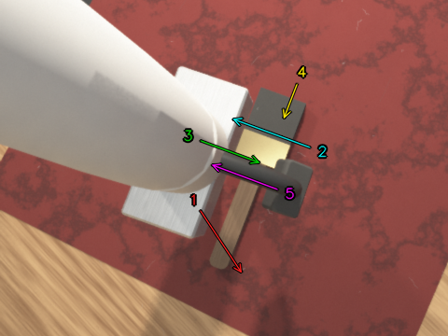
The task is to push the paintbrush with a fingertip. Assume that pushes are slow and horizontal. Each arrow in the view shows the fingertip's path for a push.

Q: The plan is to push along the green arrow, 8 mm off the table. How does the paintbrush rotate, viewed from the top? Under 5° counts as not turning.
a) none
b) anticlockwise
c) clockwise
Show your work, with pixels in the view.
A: The push goes from [200, 140] to [258, 162].
In the view, it goes mostly right.
The center of mass is at [258, 162].
The push's line passes through the center of mass.
Pushing right, through the center of mass, slides it with almost no turn.
Answer: a
